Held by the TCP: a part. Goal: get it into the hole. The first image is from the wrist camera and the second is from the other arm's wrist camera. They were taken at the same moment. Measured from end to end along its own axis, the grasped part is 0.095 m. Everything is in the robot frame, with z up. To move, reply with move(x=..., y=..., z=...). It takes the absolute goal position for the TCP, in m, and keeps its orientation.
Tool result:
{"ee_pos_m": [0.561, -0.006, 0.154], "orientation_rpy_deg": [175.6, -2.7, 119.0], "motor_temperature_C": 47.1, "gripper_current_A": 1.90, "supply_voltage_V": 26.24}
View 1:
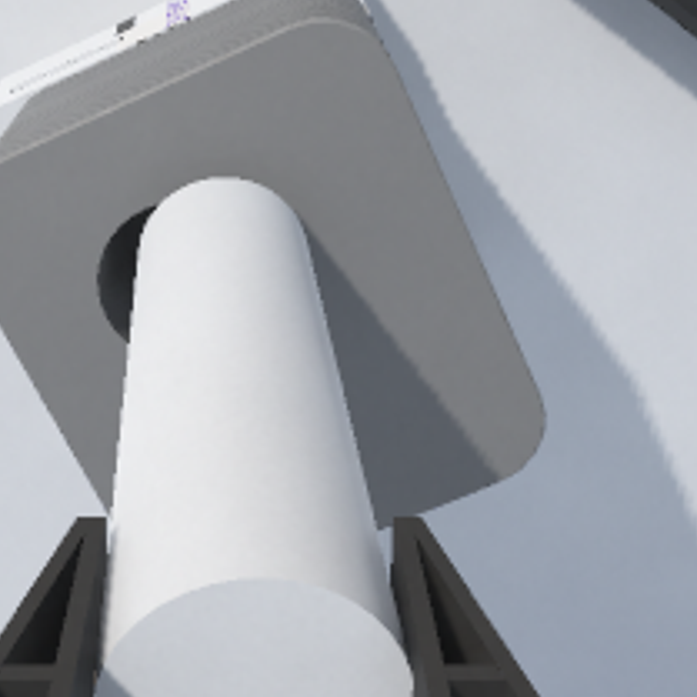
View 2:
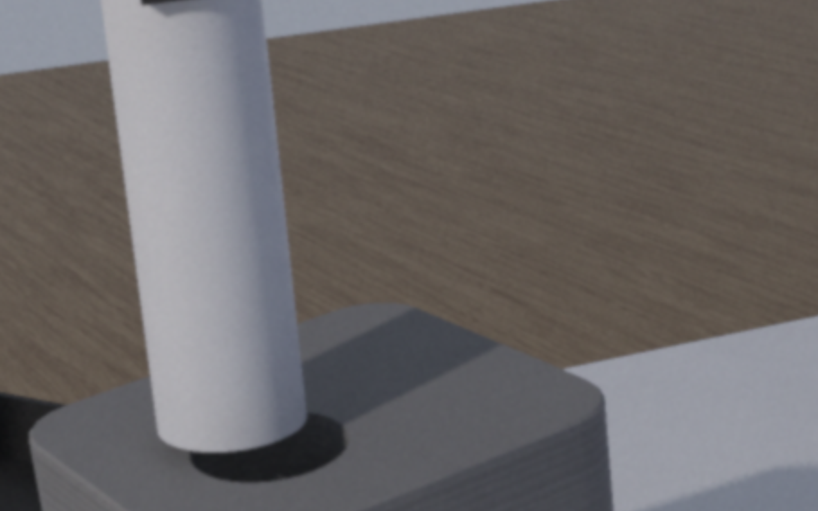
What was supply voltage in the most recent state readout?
26.24 V
